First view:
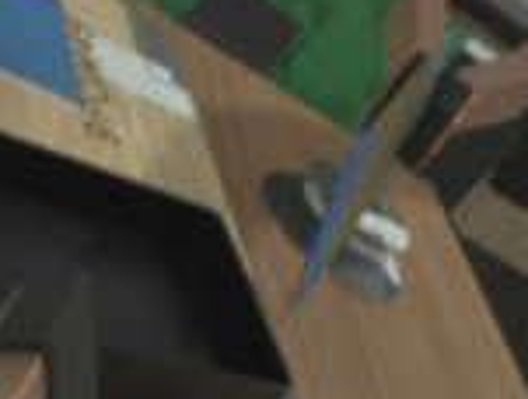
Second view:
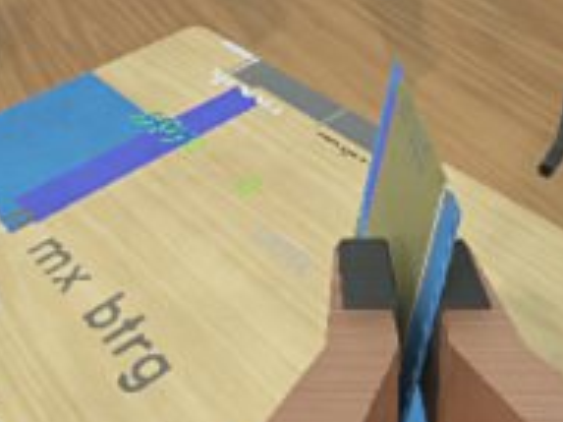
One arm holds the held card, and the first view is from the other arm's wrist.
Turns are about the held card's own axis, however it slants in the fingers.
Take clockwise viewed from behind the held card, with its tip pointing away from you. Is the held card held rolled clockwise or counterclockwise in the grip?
Clockwise
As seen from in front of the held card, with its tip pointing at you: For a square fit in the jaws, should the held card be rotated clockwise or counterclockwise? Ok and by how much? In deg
12° clockwise
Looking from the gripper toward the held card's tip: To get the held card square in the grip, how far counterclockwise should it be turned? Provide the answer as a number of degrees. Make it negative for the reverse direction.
12
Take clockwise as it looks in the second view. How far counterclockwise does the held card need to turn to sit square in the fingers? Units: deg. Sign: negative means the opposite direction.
12
